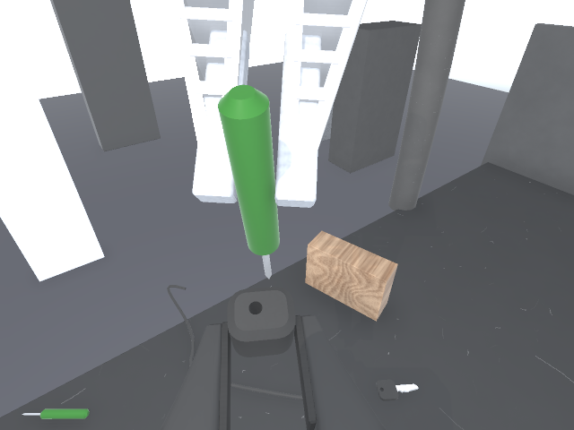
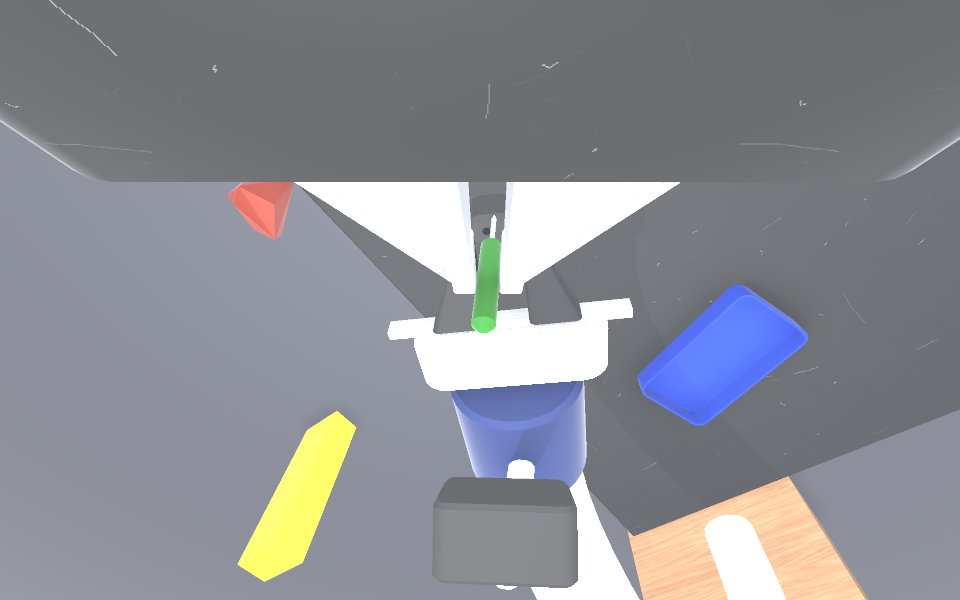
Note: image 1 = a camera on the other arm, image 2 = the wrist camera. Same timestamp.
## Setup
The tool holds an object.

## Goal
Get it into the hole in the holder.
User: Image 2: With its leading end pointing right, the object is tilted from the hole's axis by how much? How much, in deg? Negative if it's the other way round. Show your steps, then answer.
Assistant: Leading end at (494, 215)
50 mm back along its center line: (485, 304)
If it were straight, that would be at (494, 303)
The difference has a component of 9.1 px left
At about 3.08 px/mm, that's 9.1 / 3.08 = 3.0 mm
Its back end leans asin(3.0 / 50) = 3° that way, so its leading end points right
Final answer: 3
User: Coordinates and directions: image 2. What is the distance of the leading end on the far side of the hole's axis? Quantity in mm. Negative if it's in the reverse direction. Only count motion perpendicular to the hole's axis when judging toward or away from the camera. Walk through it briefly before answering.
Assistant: Image 2: leading end at (494, 215), hole at (486, 231)
Image 1: leading end at (269, 278), hole at (255, 307)
Let g be the gap along the axis, d the offset away from image 2's camera, and s the offset to the right in image 2
s ≈ 3.1 mm
In image 2 it looks -6.5 mm out along the axis: 0.59 g + 0.81 d - 0.01 s = -6.5
In image 1 it looks 7.6 mm out along the axis: 0.38 g - 0.91 d - 0.17 s = 7.6
Solving: g = 0.8 mm, d = -8.6 mm
Final answer: -8.6
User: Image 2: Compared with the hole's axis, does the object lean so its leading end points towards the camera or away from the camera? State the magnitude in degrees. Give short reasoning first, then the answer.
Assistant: If it were straight, the object would be seen about 34° from end-on
It's seen about 35° from end-on
Its back end leans 35 - 34 = 1° away from the camera, so its leading end points towards the camera
Final answer: Towards, 1°
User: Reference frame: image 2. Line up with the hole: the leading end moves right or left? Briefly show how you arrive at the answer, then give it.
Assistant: Leading end at (494, 215), hole at (486, 231)
Gap along the axis ≈ 0.9 mm
Pushed straight in, it lands at (494, 213)
Its miss has a component of 7.6 px right
Scale that way ≈ 2.46 px/mm
Offset = 7.6 / 2.46 = 3.1 mm
Final answer: Left
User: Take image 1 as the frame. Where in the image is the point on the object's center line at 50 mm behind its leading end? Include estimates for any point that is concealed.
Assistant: (249, 146)
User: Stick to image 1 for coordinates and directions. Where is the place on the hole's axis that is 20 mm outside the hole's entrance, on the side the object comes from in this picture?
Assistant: (252, 273)
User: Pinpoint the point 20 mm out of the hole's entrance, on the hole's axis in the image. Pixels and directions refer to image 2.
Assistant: (486, 262)
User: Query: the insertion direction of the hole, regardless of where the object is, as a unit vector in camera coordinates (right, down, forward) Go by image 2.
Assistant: [0.02, -0.70, 0.71]
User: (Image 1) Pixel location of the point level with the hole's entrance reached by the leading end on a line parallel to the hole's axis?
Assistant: (269, 279)
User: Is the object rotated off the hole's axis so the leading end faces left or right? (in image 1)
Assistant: Right
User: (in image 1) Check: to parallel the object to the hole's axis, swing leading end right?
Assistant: No
